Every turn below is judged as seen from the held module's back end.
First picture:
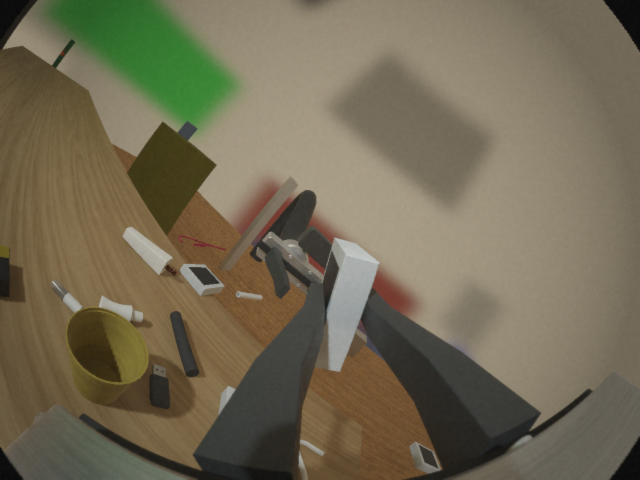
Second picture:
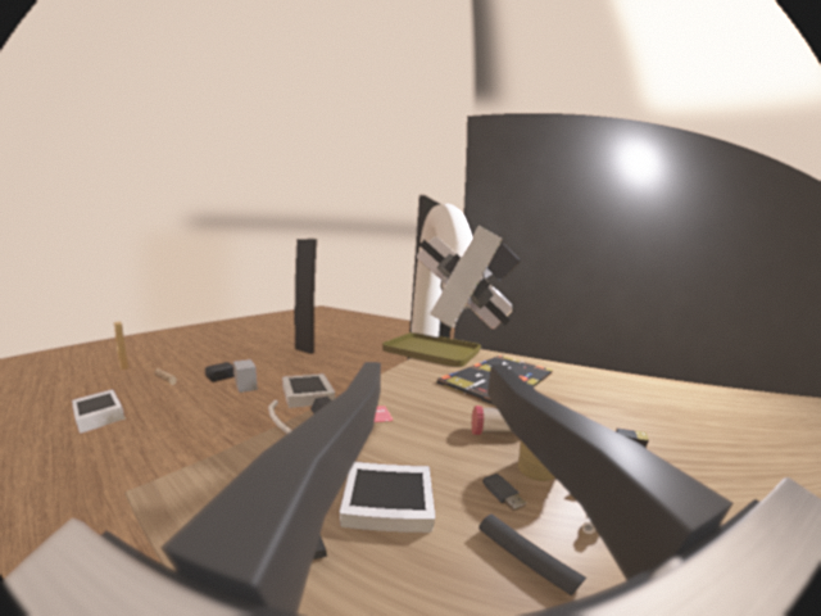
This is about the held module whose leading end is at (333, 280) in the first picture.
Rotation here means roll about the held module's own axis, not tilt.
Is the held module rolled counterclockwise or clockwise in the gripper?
Clockwise
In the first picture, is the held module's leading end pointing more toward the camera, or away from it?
Away
